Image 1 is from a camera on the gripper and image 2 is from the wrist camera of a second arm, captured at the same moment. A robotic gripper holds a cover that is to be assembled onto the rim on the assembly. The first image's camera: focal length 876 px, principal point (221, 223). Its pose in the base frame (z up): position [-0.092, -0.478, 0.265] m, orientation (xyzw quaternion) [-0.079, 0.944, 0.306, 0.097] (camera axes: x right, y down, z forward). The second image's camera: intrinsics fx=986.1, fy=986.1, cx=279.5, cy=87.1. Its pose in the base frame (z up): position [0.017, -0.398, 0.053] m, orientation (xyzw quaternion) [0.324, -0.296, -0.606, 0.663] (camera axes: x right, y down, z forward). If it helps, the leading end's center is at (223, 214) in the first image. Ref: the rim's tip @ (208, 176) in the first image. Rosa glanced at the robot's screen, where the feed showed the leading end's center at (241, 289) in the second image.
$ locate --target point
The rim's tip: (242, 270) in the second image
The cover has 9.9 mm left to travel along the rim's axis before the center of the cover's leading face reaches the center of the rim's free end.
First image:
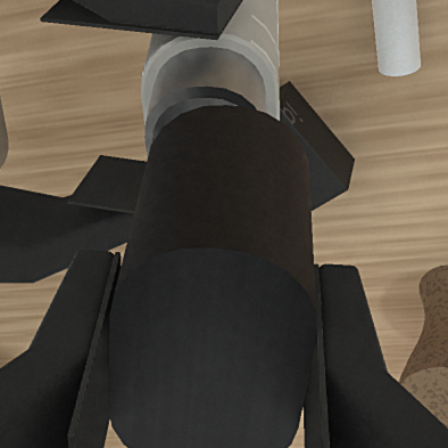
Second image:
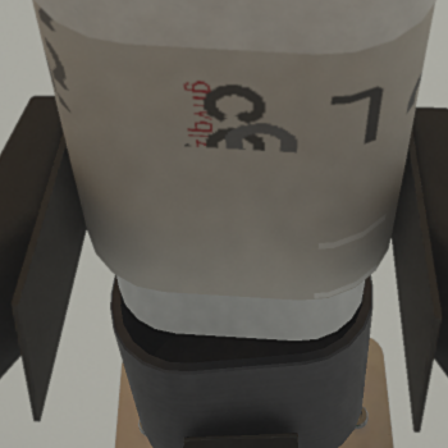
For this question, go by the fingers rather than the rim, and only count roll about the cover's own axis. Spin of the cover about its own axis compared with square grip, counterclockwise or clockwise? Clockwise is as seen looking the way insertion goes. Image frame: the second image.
clockwise

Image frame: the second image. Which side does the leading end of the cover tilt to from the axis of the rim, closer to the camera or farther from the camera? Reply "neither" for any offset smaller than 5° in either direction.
neither

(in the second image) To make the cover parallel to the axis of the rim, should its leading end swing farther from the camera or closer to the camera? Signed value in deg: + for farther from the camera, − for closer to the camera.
-1

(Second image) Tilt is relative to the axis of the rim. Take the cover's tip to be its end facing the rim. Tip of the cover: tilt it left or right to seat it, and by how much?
Right by 2°

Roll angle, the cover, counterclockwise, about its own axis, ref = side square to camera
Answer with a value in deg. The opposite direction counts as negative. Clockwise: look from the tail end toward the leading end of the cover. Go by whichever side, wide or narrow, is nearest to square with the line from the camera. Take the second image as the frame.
1

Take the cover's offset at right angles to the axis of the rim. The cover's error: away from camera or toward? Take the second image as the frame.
Away from the camera.

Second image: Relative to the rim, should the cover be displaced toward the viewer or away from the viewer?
Toward the viewer

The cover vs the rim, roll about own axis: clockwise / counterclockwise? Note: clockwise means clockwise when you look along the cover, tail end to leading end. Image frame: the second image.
clockwise

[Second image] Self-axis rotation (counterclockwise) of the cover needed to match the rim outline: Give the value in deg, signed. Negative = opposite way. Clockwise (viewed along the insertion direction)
8
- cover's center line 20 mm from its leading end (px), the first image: (215, 299)
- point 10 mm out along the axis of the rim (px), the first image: (204, 213)
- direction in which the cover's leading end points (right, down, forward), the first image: [0.05, -0.57, 0.82]
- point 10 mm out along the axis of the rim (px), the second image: (242, 308)
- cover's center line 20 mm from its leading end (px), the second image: (247, 356)
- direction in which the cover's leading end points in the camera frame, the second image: [-0.02, -0.67, -0.75]
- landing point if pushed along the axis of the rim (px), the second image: (241, 252)
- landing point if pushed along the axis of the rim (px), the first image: (225, 177)

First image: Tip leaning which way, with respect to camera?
Away from the camera.

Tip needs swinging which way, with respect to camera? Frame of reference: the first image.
Toward the camera.
